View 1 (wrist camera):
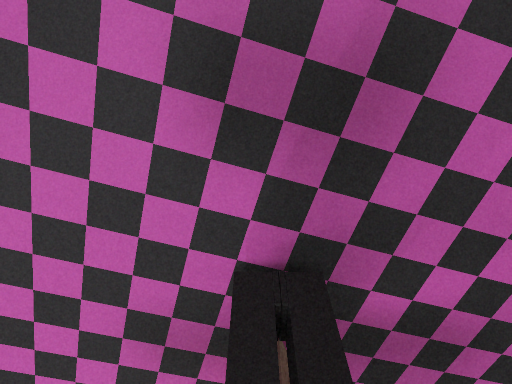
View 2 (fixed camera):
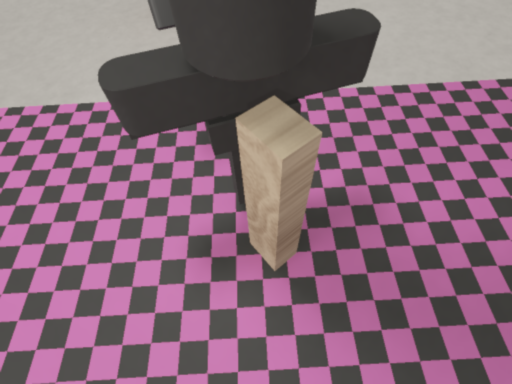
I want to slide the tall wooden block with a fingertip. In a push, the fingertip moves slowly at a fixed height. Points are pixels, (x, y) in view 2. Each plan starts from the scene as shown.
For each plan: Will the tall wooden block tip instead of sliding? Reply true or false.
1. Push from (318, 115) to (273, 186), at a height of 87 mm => true
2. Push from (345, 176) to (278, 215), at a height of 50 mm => true
